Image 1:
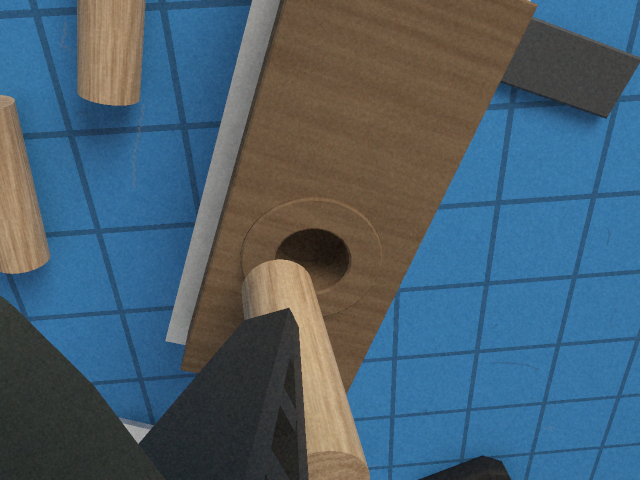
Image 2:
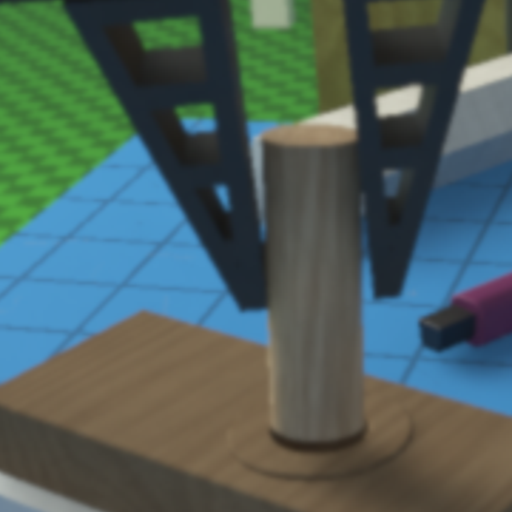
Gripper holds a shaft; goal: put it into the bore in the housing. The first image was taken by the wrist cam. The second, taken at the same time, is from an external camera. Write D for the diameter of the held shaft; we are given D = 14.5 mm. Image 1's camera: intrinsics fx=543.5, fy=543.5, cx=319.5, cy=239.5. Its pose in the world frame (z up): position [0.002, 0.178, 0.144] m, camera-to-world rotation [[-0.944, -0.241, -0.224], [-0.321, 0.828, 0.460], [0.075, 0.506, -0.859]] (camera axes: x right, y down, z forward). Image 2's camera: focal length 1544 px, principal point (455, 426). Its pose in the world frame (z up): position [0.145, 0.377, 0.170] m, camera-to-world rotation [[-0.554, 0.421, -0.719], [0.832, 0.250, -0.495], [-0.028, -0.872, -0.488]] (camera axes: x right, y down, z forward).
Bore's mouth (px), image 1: (312, 262)
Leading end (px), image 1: (277, 289)
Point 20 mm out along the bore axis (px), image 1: (319, 323)
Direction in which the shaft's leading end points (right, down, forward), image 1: [-0.19, -0.51, 0.84]
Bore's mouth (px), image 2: (320, 428)
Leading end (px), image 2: (318, 422)
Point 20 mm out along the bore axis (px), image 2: (311, 316)
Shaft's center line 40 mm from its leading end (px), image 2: (311, 170)
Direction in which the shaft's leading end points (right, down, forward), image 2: [-0.01, 0.92, 0.39]
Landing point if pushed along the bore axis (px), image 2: (320, 452)
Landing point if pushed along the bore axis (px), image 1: (277, 274)
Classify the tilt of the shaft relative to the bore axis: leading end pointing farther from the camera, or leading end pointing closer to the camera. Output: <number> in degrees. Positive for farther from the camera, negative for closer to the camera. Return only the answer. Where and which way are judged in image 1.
-1
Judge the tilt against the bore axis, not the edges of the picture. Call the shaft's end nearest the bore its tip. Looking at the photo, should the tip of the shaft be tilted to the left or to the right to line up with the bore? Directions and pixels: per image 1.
To the right.
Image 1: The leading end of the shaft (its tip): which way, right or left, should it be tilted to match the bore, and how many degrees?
Right, 6°
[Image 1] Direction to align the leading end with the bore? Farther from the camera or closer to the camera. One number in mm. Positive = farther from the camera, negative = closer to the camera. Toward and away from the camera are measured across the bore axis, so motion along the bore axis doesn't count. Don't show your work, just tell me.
-2
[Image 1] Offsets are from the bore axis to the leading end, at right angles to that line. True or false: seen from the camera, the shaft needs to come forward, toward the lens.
True
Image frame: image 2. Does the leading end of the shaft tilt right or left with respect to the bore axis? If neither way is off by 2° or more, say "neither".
Left
